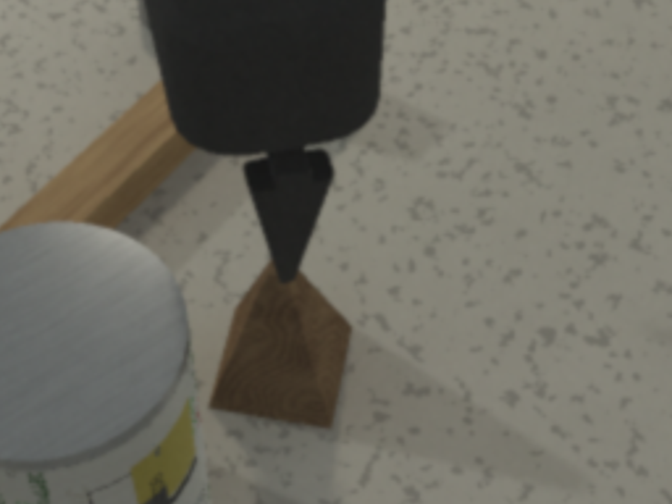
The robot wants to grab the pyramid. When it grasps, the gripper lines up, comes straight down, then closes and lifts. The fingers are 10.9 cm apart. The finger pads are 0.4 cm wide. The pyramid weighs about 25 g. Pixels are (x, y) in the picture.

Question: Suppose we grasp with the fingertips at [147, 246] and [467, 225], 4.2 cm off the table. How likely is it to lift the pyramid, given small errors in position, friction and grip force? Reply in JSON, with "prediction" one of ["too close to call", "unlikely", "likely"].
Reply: {"prediction": "unlikely"}
